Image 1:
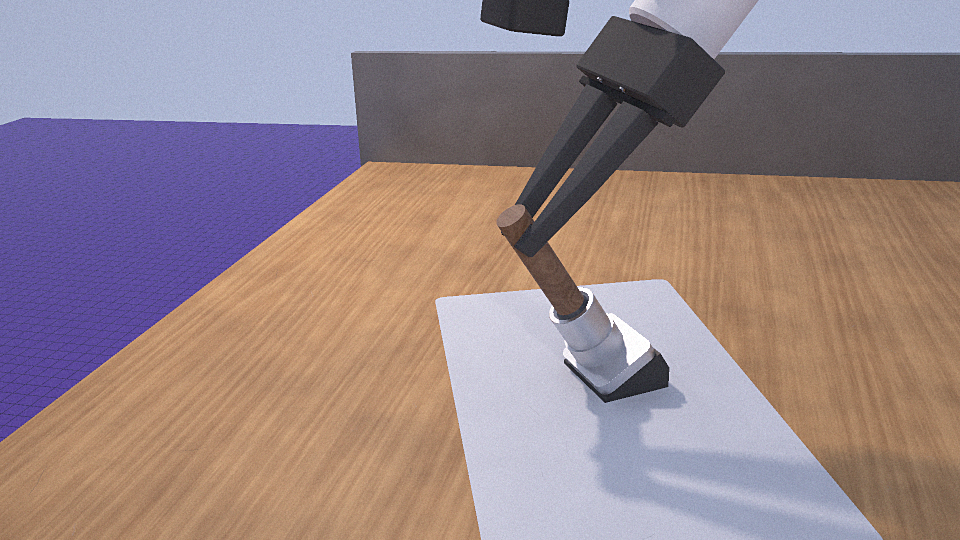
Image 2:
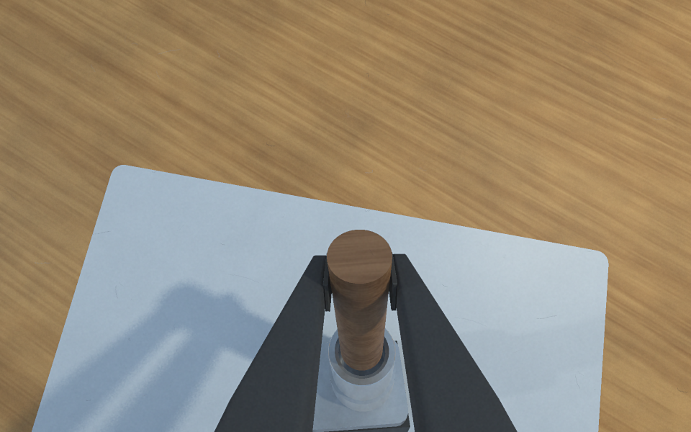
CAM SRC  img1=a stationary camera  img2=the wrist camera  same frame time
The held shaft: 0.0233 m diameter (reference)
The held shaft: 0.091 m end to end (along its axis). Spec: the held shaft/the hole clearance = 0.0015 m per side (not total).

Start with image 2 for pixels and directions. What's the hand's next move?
It's lined up and straight, so guide it straight in.
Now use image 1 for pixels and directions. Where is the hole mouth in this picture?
(570, 305)
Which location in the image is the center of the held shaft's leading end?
(569, 303)
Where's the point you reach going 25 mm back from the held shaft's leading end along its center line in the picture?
(554, 280)
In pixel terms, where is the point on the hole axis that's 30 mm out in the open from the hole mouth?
(552, 277)
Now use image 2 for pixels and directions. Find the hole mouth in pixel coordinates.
(361, 349)
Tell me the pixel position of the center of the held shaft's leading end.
(361, 348)
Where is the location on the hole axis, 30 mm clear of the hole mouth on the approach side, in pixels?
(361, 327)
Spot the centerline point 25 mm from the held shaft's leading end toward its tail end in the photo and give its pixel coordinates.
(361, 330)
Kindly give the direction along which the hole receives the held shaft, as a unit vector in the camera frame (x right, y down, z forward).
[0.04, 0.65, 0.76]
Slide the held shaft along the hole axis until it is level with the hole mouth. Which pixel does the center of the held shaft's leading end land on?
(361, 349)
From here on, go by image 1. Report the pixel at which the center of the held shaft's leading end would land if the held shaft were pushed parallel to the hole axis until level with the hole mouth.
(570, 305)
